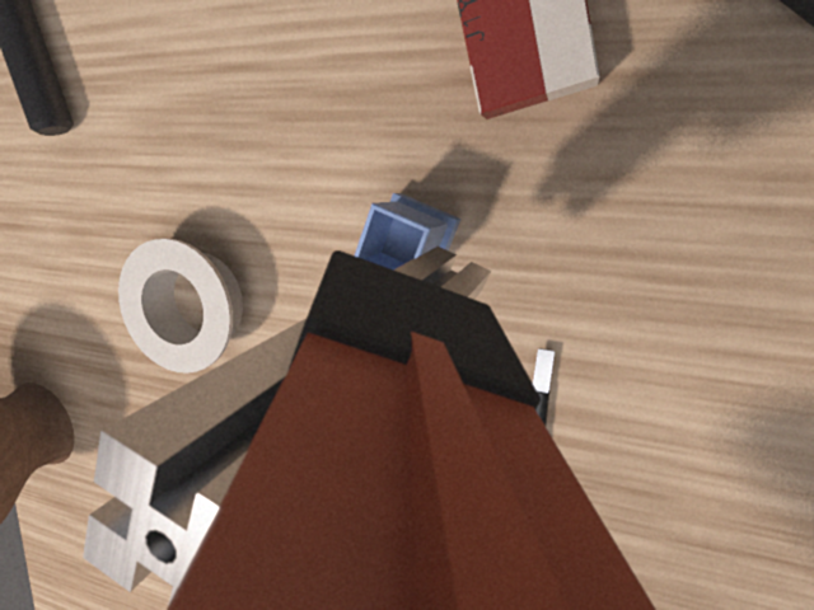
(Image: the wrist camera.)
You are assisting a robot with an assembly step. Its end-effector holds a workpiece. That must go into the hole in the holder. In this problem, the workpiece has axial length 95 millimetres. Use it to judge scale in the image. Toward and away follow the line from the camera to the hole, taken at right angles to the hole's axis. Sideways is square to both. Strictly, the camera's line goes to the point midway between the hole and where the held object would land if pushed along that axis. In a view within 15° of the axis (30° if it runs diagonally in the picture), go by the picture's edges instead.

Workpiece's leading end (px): (452, 284)
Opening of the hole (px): (389, 246)
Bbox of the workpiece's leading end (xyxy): [416, 245, 491, 321]
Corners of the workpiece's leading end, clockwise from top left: (437, 245), (491, 270), (467, 321), (416, 296)
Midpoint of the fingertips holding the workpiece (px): (380, 361)
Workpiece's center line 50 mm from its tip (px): (377, 352)
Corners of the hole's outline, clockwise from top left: (374, 209), (424, 231), (404, 282), (356, 260)
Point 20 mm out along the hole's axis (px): (361, 255)
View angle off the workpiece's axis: 19.5 degrees
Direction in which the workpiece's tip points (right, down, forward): [0.33, -0.26, 0.90]
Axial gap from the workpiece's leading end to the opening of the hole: 10.4 mm
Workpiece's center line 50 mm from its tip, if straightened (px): (382, 339)
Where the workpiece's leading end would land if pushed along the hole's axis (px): (461, 277)
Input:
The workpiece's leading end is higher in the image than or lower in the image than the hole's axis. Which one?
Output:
Lower
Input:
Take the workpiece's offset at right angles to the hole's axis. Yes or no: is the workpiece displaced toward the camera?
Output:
Yes
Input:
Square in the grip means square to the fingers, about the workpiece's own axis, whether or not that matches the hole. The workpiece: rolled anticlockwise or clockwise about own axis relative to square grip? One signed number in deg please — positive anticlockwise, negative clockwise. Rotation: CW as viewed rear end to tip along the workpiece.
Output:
0.0
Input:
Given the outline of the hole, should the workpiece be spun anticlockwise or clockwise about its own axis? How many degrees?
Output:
Anticlockwise, 1.3 degrees
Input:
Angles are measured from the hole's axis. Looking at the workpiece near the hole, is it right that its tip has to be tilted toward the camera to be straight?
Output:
No
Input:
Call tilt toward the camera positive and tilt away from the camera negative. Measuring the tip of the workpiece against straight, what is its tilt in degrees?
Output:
+2.2°
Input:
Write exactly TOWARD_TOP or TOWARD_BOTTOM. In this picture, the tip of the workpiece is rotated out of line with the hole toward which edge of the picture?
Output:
TOWARD_TOP
